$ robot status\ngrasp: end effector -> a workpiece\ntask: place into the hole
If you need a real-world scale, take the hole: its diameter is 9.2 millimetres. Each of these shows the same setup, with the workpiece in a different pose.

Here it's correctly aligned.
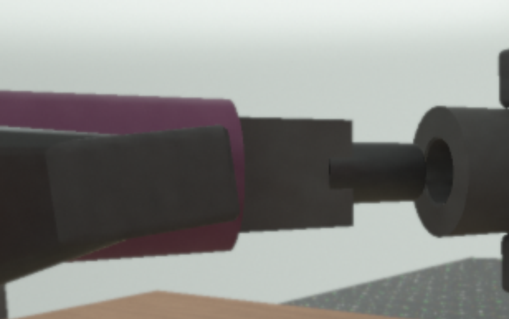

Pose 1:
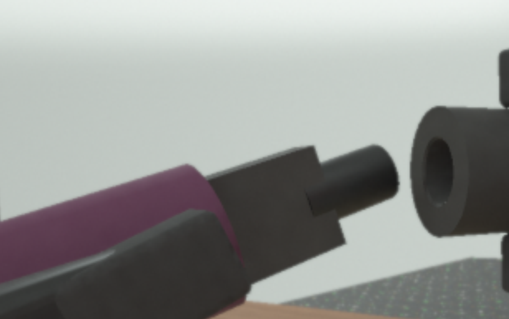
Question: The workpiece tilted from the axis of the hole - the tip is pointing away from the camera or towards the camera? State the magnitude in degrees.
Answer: away, 6°

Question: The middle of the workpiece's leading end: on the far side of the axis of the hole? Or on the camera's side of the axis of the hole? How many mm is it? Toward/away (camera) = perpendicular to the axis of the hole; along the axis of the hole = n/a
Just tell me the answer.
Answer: far side, 4 mm

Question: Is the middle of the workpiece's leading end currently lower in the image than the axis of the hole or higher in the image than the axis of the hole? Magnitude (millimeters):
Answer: 0 mm

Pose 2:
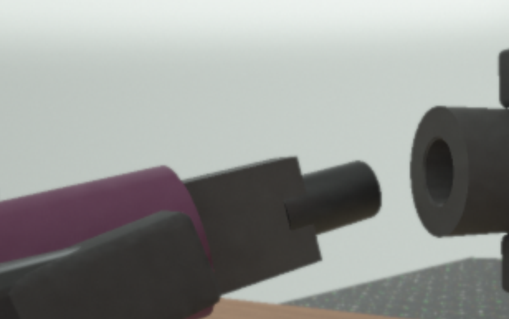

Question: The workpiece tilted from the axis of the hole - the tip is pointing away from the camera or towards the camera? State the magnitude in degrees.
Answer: away, 8°

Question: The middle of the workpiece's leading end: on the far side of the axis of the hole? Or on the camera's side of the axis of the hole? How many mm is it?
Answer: far side, 3 mm

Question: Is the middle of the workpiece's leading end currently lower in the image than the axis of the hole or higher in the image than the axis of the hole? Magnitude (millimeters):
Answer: lower, 2 mm

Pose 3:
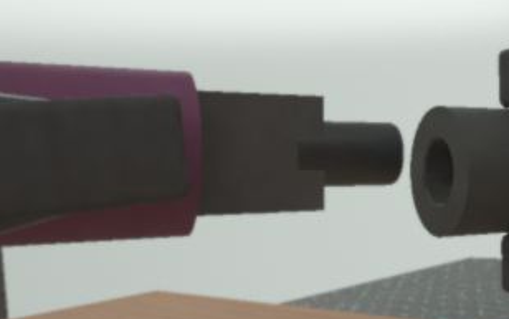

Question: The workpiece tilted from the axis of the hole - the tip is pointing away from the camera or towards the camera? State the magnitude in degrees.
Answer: 0°

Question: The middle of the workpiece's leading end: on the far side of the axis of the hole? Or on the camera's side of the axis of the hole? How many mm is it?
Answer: camera's side, 5 mm

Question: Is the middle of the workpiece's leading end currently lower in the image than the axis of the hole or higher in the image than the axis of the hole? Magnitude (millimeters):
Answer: higher, 2 mm

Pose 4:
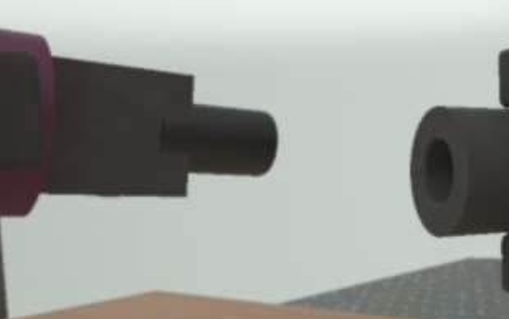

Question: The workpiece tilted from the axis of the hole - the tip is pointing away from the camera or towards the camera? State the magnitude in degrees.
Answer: away, 12°

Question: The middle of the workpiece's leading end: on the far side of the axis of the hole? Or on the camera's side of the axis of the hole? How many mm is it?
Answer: 0 mm

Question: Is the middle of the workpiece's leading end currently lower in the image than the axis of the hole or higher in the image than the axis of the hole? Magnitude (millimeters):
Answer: higher, 4 mm

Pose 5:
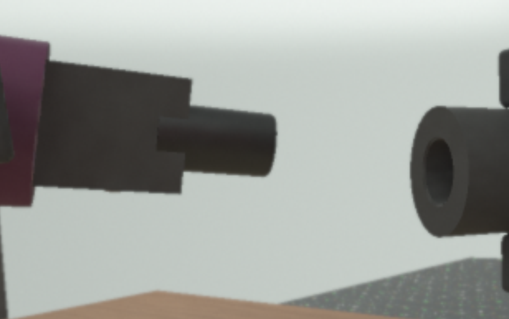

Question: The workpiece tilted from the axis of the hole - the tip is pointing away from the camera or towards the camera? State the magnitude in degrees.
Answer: towards, 2°

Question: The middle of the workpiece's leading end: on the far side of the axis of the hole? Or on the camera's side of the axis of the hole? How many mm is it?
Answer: far side, 3 mm

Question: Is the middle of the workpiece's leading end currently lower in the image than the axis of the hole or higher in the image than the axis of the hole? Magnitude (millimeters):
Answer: higher, 4 mm

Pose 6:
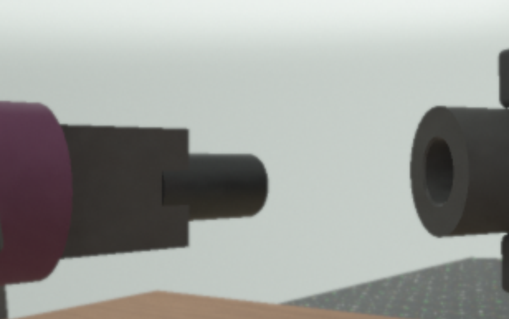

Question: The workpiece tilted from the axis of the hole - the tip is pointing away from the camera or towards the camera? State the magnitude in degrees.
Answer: away, 19°

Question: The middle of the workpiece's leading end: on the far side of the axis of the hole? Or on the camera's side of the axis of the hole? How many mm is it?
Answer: far side, 5 mm

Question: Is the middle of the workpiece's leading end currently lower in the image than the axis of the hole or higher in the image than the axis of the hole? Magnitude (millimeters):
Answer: lower, 1 mm
